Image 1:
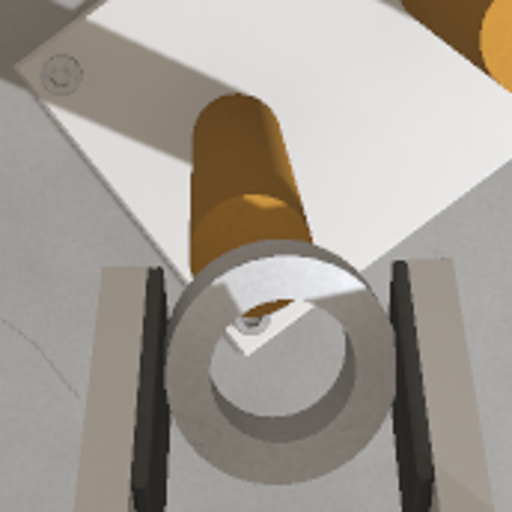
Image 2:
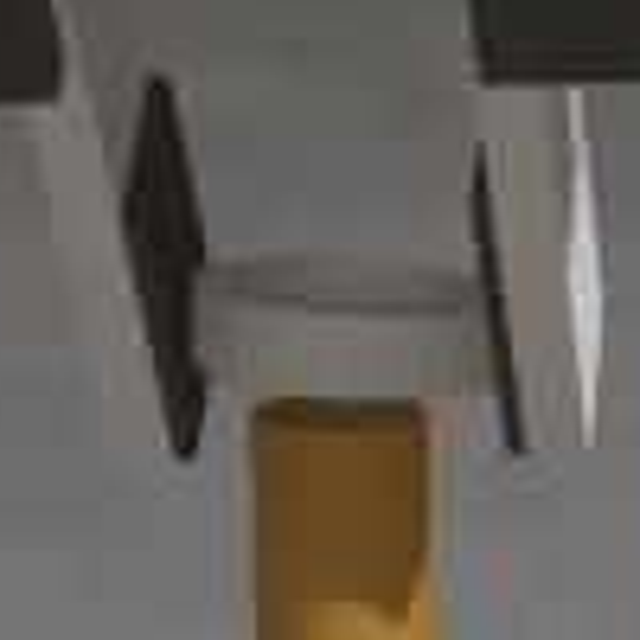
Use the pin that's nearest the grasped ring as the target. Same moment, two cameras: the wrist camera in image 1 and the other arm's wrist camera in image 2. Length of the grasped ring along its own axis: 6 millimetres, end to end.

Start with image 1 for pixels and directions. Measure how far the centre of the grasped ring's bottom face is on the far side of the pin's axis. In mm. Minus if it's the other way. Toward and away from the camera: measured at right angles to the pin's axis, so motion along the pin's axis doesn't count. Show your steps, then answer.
Image 1: leading end at [276, 348], pin at [251, 256]
Image 2: leading end at [348, 368], pin at [338, 411]
Let g be the gap along the axis, d the offset away from image 1's camera, and s the offset to the right in image 1
s ≈ 1.2 mm
In image 1 it looks 10.0 mm out along the axis: 0.32 g + 0.95 d - 0.01 s = 10.0
In image 2 it looks 3.3 mm out along the axis: 0.97 g - 0.23 d - 0.01 s = 3.3
Solving: g = 5.5 mm, d = 8.7 mm
Final answer: 8.7
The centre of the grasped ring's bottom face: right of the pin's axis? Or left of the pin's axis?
right
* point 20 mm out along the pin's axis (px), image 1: [260, 325]
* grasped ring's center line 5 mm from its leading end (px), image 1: [282, 366]
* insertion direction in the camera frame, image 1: [-0.07, -0.13, 0.99]
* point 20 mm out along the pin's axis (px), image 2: [335, 157]
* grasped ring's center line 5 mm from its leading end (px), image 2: [351, 303]
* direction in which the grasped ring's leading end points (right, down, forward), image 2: [-0.06, 0.94, 0.33]
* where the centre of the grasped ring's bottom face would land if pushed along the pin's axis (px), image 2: [349, 437]
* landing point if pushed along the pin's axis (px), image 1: [273, 329]
